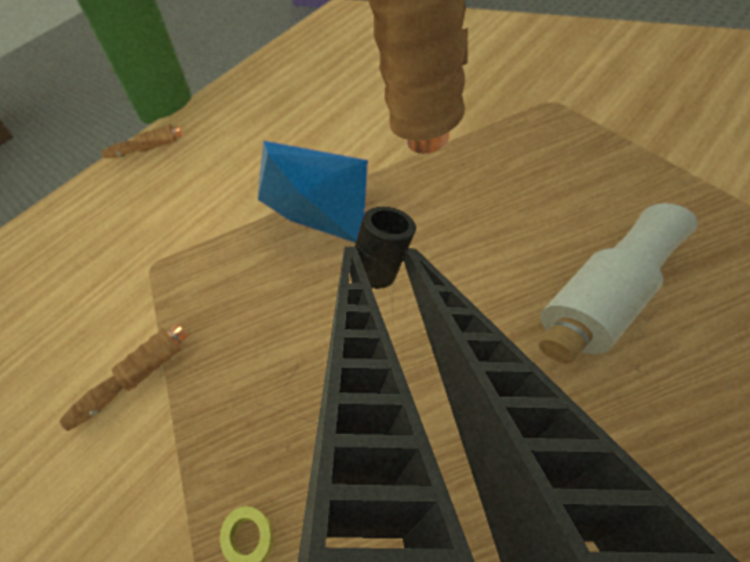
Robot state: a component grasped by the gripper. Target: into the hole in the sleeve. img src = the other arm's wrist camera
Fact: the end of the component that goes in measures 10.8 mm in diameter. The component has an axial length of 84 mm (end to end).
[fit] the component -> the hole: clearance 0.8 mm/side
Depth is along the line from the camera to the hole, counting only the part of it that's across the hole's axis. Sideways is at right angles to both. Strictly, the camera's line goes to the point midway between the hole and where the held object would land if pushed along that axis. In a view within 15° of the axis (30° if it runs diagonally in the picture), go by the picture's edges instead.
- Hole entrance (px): [389, 221]
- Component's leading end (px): [427, 139]
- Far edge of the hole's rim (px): [393, 211]
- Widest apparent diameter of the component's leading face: 42 px
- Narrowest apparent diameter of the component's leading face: 26 px
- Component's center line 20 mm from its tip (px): [422, 76]
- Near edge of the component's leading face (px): [425, 153]
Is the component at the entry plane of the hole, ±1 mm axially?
No
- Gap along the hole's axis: 30 mm
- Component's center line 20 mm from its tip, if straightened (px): [456, 62]
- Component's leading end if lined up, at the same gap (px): [420, 137]
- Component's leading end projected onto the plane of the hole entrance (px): [396, 224]
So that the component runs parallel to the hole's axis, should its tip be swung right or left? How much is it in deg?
Left, 18 degrees
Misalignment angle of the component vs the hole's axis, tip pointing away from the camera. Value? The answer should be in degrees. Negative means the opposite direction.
20
